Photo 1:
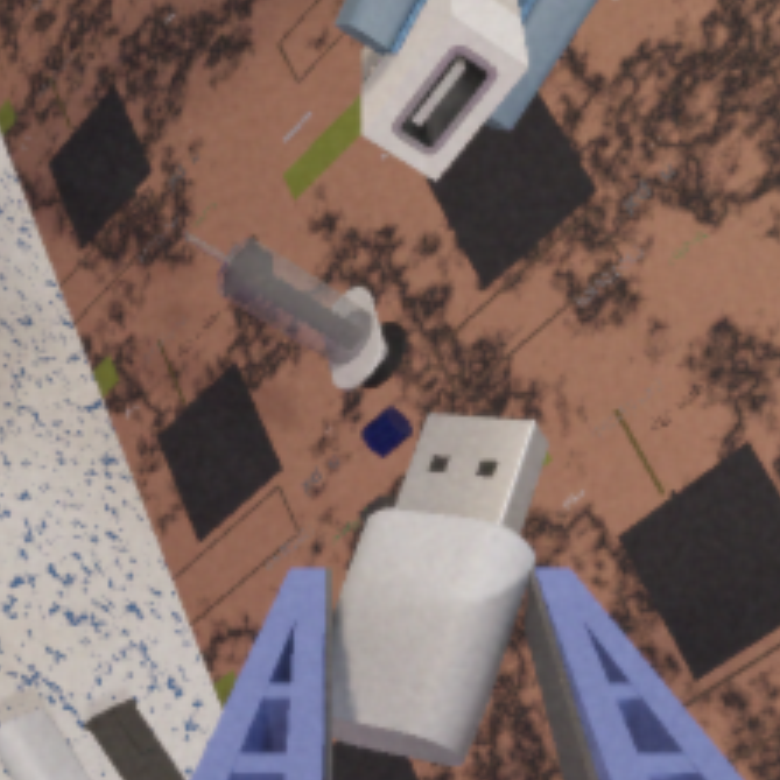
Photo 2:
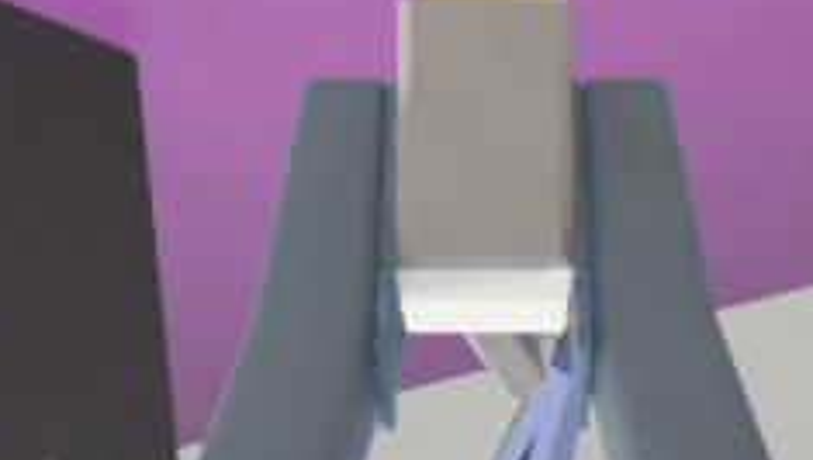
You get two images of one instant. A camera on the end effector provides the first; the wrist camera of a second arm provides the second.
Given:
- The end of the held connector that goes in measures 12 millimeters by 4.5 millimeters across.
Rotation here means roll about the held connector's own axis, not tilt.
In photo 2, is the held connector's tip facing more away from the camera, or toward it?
Toward
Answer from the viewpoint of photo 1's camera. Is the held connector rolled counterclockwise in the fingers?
Yes
